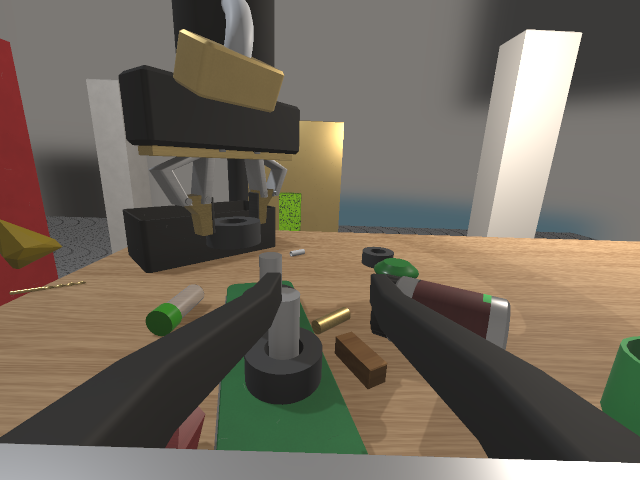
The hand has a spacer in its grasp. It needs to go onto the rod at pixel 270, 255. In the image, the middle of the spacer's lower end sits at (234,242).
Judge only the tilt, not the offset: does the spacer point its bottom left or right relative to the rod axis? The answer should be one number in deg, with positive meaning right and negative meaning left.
+1
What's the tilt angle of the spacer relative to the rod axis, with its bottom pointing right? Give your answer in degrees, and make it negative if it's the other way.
+1
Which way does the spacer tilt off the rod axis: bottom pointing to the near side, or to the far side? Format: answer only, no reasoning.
near side
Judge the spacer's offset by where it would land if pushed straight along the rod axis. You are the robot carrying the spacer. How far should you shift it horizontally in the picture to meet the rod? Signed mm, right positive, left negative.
+28.0 mm
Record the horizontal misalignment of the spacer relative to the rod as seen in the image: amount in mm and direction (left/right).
28.0 mm left
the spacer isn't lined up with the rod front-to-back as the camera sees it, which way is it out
back, away from the camera
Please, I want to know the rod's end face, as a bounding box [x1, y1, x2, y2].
[259, 251, 281, 259]
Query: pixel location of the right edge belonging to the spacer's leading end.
(261,241)
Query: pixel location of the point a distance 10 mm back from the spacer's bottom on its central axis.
(233,231)
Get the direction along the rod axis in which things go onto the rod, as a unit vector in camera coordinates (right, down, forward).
[-0.04, 0.97, 0.25]
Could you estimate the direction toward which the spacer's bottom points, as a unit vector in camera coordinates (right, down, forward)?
[-0.01, 0.97, 0.23]
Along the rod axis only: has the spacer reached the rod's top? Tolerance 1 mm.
yes
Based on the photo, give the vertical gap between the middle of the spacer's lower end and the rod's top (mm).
1.0
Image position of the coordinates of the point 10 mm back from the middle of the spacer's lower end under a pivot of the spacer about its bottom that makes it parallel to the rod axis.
(234,231)
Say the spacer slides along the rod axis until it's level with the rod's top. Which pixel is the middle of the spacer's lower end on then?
(234,243)
